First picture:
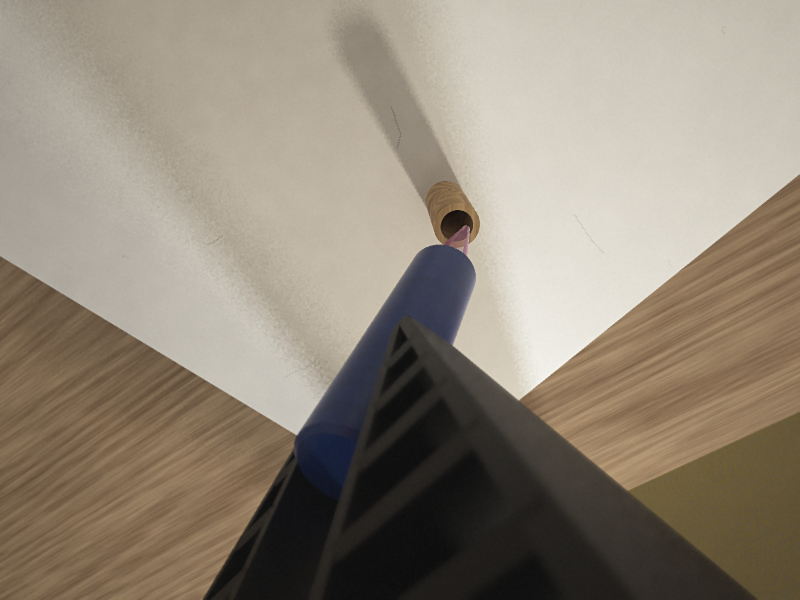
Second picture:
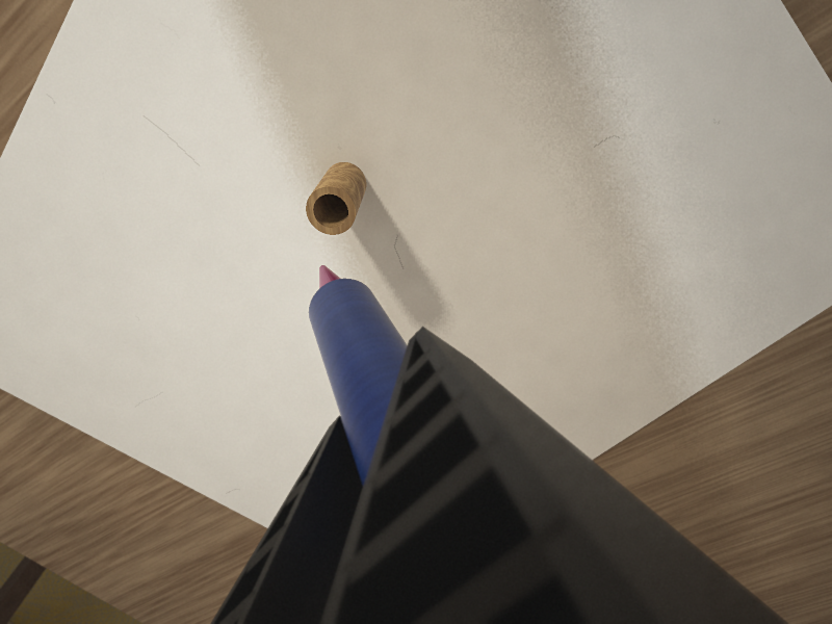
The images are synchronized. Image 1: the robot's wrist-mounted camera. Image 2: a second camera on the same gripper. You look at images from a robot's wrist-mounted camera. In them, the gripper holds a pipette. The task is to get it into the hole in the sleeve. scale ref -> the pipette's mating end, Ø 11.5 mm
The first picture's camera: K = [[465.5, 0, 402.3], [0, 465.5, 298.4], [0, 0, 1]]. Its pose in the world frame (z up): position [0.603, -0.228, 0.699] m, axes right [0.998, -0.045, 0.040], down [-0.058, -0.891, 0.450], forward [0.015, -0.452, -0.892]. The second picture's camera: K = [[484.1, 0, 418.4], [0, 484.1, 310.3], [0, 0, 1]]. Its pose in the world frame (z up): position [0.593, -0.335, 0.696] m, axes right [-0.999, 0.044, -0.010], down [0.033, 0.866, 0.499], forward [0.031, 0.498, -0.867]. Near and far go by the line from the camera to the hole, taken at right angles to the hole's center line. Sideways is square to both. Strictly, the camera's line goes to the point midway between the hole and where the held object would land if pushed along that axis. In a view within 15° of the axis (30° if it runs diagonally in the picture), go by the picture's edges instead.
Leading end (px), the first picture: (466, 228)
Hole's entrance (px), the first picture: (456, 226)
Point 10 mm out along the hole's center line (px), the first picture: (460, 234)
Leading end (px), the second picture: (323, 268)
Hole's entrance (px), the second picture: (330, 211)
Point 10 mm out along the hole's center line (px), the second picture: (325, 221)
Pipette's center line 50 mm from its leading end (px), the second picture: (360, 345)
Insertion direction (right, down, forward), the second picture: [0.01, -0.50, 0.87]
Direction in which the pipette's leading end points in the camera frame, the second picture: [-0.33, -0.40, 0.85]
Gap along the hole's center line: 28.7 mm
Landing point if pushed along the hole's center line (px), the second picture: (337, 234)
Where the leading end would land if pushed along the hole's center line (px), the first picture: (453, 203)
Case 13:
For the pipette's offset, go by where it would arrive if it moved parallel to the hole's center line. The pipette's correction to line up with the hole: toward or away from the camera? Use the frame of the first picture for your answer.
Away
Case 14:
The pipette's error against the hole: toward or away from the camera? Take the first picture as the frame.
Toward
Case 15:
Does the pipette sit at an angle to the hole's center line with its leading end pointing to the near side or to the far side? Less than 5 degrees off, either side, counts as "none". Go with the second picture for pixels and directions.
Far side
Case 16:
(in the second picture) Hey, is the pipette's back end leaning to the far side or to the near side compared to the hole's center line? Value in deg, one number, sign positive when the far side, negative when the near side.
-14
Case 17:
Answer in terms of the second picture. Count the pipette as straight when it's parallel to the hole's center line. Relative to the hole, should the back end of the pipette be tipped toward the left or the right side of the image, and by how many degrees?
Toward the left side, 15 degrees
